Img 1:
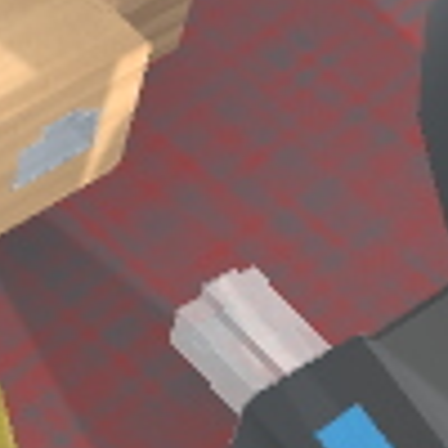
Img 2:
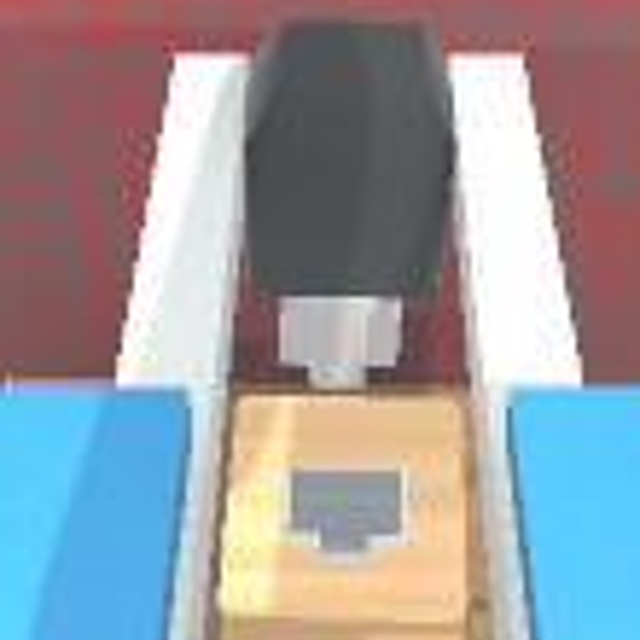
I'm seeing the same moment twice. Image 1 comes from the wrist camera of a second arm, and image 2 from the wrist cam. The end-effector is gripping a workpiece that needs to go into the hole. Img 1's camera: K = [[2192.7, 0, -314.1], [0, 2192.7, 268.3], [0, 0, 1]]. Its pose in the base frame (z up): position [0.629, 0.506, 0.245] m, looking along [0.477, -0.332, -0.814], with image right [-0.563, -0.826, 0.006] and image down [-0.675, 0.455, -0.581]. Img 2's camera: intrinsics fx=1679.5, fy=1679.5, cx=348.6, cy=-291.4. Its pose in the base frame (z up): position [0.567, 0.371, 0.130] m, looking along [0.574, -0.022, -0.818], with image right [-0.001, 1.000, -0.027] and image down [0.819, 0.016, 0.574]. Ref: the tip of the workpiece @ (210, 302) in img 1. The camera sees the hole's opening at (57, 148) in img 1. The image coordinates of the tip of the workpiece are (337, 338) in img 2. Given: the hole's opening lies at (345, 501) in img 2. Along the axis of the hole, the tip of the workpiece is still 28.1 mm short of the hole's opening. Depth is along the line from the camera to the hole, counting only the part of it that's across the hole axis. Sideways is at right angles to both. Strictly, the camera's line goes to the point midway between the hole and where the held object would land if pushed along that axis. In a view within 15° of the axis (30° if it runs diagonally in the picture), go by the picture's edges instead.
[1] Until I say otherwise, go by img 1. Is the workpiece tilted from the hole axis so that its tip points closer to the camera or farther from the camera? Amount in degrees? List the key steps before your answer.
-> Tip at (210, 302)
20 mm back along its center line: (321, 421)
If it were straight, that would be at (326, 419)
The difference has a component of 1.0 px closer to the camera
At about 2.26 px/mm, that's 1.0 / 2.26 = 0.4 mm
Its rear end leans asin(0.4 / 20) = 1° that way, so its tip points farther from the camera
So: 1° farther

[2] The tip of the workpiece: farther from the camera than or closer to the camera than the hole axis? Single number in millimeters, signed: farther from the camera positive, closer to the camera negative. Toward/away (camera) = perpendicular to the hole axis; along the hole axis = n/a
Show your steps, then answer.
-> Img 1: tip at (210, 302), hole at (57, 148)
Img 2: tip at (337, 338), hole at (345, 501)
Let g be the gap along the axis, d the offset away from img 1's camera, and s the offset to the right in img 1
s ≈ 0.0 mm
In img 1 it looks 26.2 mm out along the axis: 0.91 g + 0.41 d = 26.2
In img 2 it looks 15.0 mm out along the axis: 0.5 g + 0.75 d - 0.44 s = 15.0
Solving: g = 28.3 mm, d = 1.2 mm
So: 1.2

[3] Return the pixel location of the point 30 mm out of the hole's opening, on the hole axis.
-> (218, 310)

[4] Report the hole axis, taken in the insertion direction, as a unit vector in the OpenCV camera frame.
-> [-0.56, -0.67, 0.48]

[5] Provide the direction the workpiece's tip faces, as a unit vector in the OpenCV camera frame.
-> [-0.53, -0.69, 0.49]

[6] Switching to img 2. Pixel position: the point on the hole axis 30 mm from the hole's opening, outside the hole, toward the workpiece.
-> (345, 337)

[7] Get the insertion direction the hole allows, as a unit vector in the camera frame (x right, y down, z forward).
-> [0.00, 0.82, 0.57]

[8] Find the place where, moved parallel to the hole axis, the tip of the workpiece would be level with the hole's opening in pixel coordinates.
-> (338, 490)

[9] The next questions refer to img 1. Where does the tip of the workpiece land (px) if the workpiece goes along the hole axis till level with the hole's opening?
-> (60, 151)
